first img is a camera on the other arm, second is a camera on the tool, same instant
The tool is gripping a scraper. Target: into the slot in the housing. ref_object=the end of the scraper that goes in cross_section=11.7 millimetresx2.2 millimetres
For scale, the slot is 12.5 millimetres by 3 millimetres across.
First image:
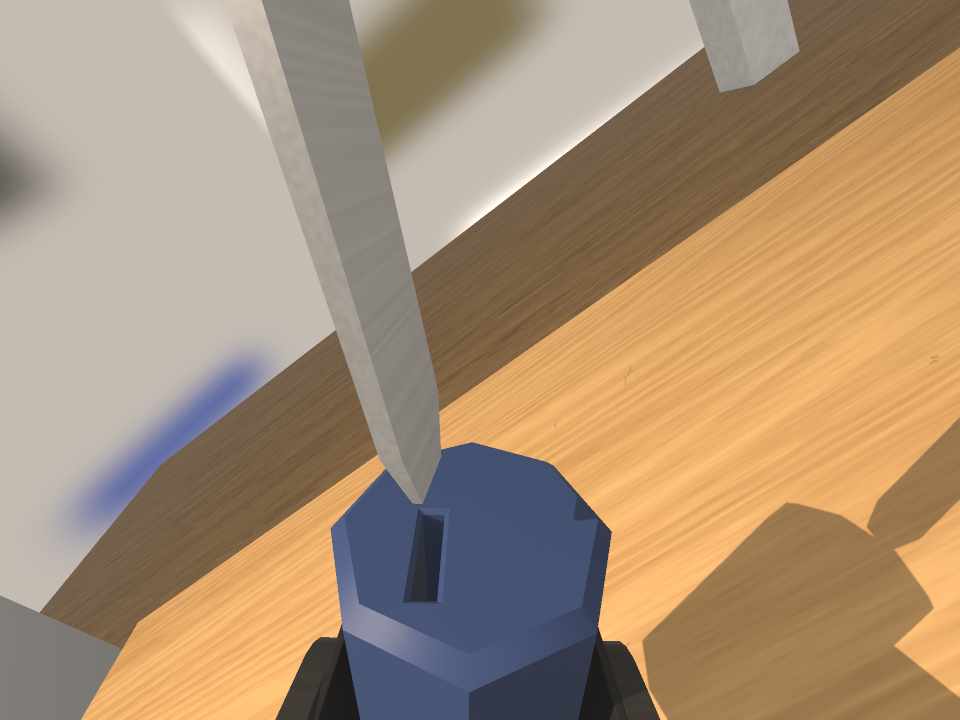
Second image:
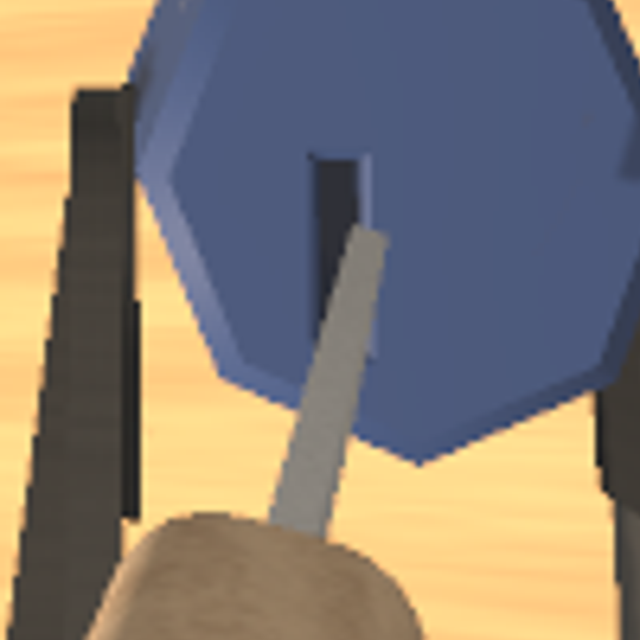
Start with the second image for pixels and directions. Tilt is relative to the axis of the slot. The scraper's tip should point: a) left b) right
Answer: a

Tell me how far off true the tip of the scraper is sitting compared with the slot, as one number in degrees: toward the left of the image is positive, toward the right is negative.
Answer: -9°

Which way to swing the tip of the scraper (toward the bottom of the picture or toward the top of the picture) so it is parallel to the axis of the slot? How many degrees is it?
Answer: down, 3 deg

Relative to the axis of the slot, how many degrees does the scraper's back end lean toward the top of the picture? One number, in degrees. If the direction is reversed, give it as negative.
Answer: -3

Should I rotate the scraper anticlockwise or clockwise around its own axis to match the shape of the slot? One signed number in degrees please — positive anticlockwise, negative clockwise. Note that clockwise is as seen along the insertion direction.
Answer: 12

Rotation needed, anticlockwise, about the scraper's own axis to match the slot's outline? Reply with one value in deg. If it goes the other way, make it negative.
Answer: 12

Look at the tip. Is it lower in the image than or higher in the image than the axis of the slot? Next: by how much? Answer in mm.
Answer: 0.0 mm
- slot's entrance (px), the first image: [428, 549]
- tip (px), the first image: [427, 478]
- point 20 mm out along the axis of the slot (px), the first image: [422, 413]
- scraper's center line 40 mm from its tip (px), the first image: [308, 43]
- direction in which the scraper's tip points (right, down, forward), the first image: [0.15, 0.87, 0.46]
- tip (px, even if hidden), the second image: [361, 291]
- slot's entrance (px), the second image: [341, 255]
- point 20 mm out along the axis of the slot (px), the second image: [370, 319]
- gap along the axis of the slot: 11.4 mm
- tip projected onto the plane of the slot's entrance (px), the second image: [345, 256]
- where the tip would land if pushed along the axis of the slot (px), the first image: [431, 550]

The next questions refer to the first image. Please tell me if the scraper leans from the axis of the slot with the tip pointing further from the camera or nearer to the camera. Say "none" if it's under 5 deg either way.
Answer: none

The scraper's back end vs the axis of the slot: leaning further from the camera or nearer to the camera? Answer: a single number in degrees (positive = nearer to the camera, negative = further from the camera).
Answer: 2
